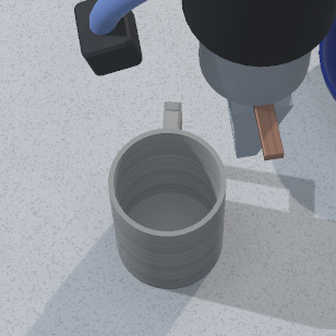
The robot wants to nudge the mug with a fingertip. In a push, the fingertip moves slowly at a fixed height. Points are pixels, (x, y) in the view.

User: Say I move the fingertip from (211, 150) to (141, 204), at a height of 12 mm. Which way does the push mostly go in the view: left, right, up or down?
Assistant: left

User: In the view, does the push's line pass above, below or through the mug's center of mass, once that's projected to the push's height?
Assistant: Above it

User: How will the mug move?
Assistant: It slides, and turns counterclockwise by about 50° (seen from above).
